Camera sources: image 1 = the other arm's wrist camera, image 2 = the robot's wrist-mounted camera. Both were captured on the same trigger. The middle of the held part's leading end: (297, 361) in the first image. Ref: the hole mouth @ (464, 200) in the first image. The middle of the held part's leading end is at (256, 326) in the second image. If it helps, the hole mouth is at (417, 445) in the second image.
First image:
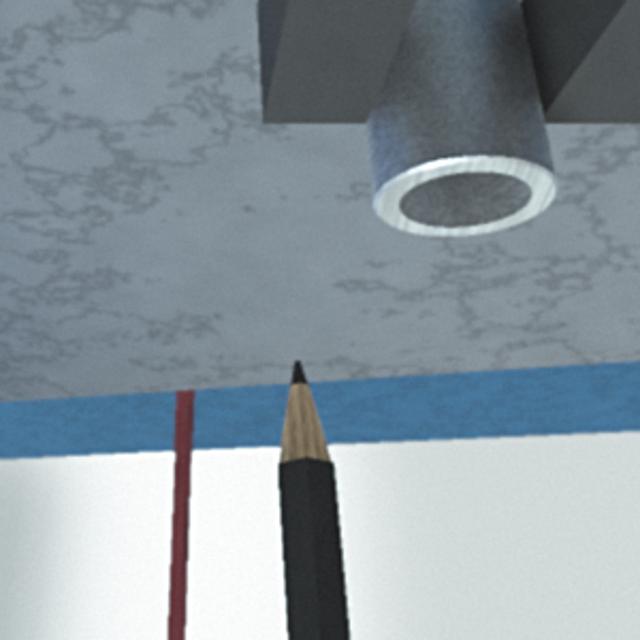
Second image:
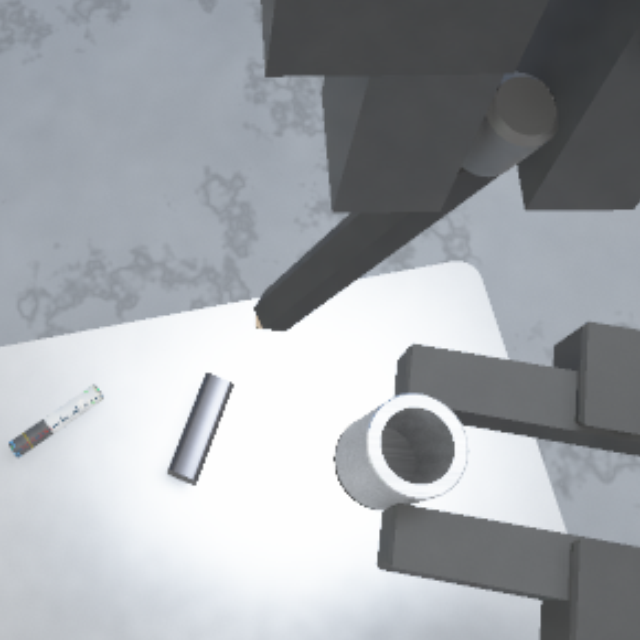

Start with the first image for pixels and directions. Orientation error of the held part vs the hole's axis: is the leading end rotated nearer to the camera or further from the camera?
further

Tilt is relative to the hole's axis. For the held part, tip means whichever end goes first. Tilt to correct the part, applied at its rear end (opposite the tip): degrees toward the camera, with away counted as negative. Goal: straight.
-5.7°

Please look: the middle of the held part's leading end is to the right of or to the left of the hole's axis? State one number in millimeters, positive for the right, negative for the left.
-24

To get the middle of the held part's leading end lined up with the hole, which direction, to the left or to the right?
right

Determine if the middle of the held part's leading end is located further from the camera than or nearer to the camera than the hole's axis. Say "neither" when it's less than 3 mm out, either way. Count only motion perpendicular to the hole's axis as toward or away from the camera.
further
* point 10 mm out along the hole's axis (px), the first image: (476, 277)
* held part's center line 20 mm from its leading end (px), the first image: (307, 499)
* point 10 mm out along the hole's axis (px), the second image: (430, 439)
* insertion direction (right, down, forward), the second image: [-0.06, 0.38, 0.92]
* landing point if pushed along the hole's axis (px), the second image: (251, 334)
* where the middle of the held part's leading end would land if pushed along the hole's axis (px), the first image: (294, 310)

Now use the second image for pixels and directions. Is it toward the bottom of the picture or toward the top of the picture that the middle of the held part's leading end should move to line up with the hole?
down

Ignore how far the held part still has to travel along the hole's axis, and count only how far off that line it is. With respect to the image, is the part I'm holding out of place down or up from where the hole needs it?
up

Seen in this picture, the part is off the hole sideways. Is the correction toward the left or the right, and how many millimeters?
Toward the right, 35 mm

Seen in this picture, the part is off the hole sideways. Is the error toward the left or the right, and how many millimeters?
Toward the left, 35 mm
